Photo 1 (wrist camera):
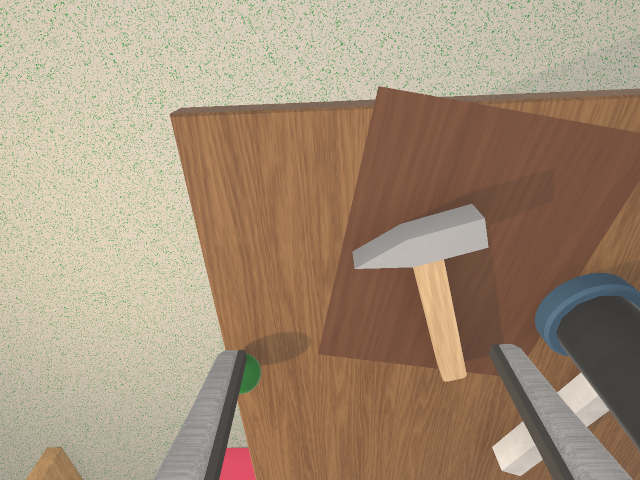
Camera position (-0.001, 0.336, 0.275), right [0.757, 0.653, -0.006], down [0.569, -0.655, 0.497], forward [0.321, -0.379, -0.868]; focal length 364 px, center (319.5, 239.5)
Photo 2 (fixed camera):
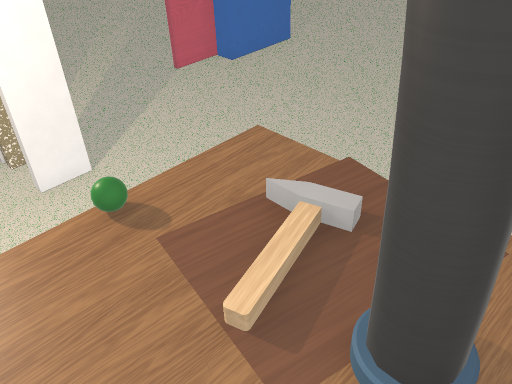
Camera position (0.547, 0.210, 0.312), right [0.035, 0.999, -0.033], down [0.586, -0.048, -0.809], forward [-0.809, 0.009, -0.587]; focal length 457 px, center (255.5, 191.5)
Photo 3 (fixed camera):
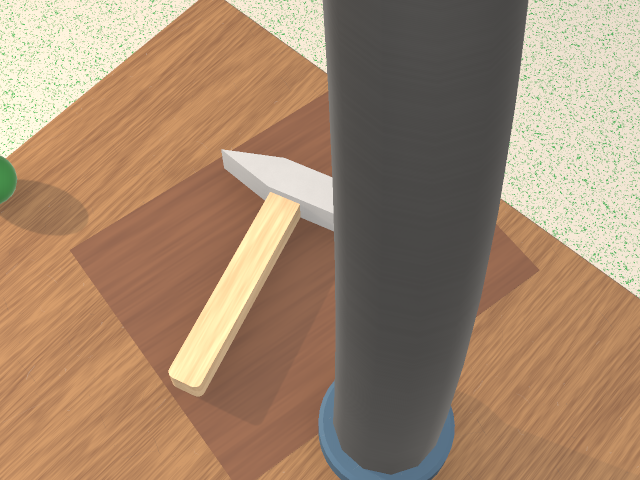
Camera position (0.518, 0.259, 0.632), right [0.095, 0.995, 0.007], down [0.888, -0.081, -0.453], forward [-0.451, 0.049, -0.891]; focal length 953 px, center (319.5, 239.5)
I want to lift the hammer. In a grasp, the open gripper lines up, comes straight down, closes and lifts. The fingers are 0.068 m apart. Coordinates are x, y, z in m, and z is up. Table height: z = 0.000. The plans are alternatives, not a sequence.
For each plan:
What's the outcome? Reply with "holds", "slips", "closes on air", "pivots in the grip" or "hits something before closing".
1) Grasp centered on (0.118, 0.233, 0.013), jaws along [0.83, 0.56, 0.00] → hits something before closing
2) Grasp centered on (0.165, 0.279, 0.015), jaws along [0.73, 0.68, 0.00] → hits something before closing
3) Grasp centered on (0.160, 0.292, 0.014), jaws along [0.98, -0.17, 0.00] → holds
